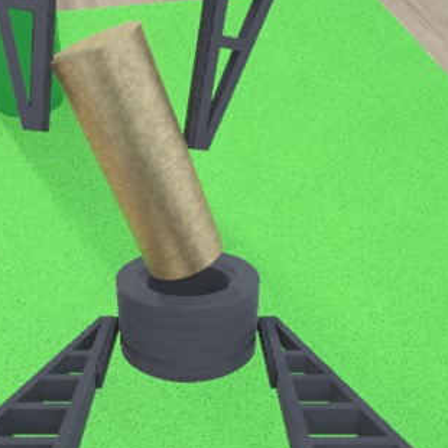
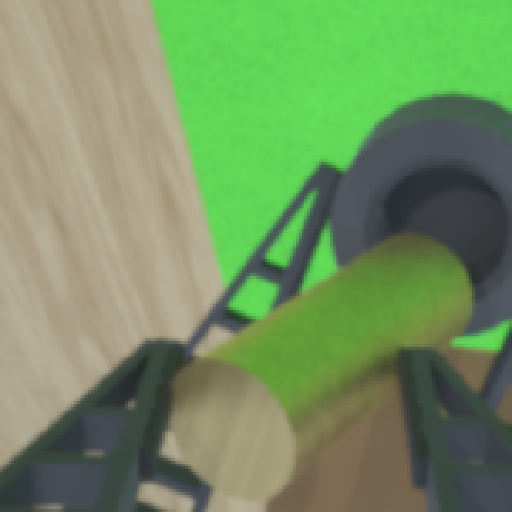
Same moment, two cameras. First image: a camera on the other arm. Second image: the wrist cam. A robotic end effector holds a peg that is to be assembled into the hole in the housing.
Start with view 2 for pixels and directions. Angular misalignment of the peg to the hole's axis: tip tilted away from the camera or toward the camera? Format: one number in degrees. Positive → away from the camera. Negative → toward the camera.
-5.9
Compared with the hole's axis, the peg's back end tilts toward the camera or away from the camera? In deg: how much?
Away, 5.9°
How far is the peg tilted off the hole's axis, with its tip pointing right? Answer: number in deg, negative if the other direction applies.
20.6
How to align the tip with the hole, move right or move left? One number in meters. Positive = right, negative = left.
0.0016
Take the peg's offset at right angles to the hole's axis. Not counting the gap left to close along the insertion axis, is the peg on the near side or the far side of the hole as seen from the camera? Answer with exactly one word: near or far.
far
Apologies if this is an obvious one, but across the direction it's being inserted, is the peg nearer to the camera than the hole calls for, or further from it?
further
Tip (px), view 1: [185, 255]
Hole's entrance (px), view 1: [187, 274]
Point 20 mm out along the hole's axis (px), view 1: [187, 205]
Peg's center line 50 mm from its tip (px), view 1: [103, 63]
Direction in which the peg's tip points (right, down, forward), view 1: [0.33, 0.75, 0.57]
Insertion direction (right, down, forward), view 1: [0.00, 0.88, 0.47]
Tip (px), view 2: [417, 291]
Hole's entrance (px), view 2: [442, 234]
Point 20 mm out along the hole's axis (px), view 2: [432, 274]
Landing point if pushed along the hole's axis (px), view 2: [422, 273]
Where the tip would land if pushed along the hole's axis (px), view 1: [185, 286]
